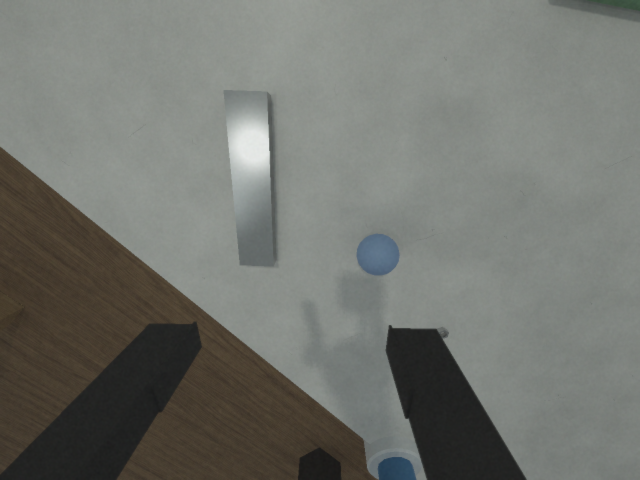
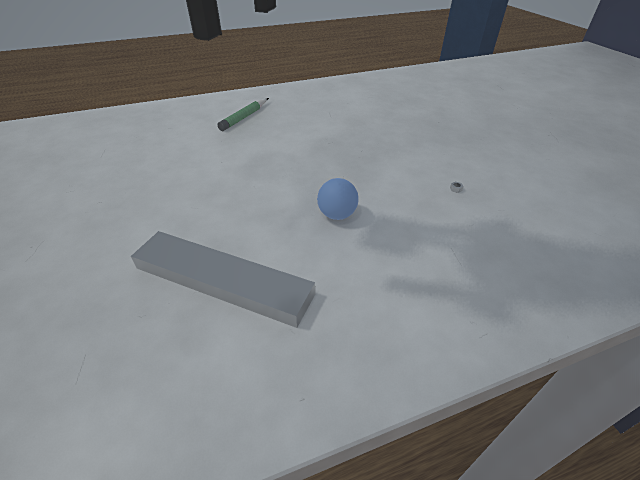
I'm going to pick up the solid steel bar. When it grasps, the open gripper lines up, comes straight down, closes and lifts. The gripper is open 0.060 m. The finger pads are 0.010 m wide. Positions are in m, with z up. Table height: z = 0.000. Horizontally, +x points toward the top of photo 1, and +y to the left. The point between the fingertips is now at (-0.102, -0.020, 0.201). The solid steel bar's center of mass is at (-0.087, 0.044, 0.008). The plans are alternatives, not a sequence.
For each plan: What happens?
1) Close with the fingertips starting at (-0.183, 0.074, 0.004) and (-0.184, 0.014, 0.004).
The fingers miss it, and close on air.
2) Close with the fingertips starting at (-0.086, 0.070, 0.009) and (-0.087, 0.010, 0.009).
It's held firmly, and lifts cleanly.
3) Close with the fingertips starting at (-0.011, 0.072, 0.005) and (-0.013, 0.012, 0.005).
It swings in the fingers, since they grip too far from its center of mass.
